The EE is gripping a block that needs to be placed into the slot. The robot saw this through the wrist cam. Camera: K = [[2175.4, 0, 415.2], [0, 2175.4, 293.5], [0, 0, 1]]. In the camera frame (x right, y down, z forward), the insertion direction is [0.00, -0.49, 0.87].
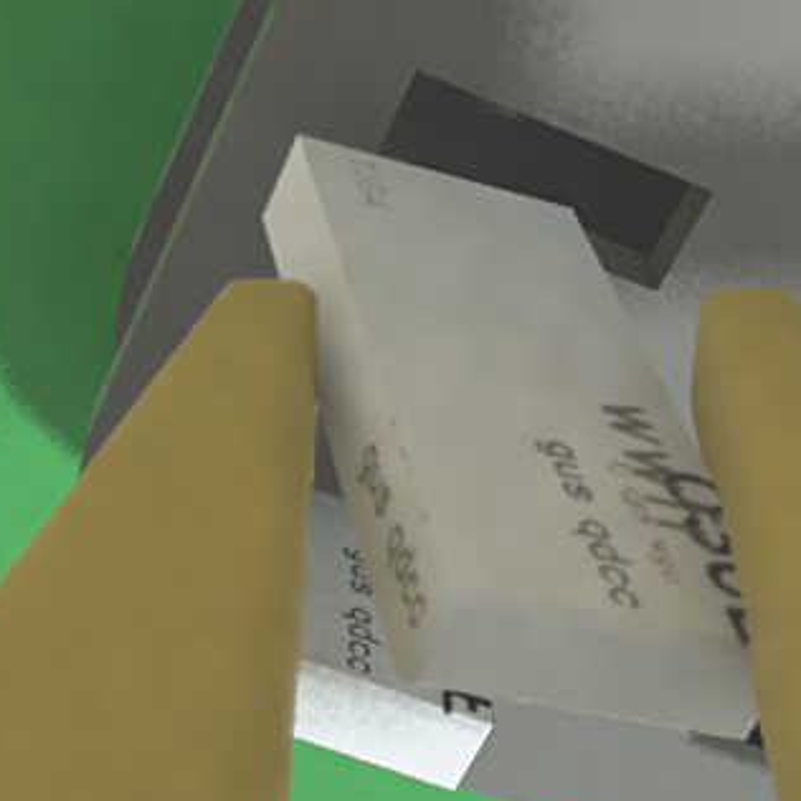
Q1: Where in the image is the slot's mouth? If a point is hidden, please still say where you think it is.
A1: (540, 184)
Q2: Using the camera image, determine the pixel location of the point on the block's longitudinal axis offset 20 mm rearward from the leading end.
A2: (501, 414)
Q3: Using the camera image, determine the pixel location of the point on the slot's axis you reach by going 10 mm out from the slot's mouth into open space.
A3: (549, 266)
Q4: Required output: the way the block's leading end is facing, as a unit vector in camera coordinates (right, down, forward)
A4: [-0.21, -0.54, 0.81]
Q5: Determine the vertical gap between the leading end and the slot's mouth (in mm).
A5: 3.3
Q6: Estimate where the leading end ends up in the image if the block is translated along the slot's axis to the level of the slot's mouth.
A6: (417, 182)
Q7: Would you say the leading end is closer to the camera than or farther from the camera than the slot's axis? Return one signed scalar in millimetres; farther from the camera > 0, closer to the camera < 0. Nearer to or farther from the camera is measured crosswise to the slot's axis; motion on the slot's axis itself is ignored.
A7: -0.6
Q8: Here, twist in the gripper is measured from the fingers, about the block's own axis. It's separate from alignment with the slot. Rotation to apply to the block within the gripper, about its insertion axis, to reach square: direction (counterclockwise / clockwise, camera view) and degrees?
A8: counterclockwise, 22°
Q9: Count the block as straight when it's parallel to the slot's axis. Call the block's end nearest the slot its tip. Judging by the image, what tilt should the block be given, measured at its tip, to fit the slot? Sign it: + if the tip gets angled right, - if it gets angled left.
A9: 12°
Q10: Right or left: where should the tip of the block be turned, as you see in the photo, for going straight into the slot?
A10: right
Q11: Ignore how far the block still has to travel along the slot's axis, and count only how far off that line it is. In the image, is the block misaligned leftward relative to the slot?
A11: Yes
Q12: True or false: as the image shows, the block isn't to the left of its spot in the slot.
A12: False
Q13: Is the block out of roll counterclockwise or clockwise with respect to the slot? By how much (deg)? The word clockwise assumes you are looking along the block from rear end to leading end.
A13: 1° counterclockwise
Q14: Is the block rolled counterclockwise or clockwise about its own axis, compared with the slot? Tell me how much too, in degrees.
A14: 1° counterclockwise
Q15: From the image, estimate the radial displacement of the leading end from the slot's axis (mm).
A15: 7.2
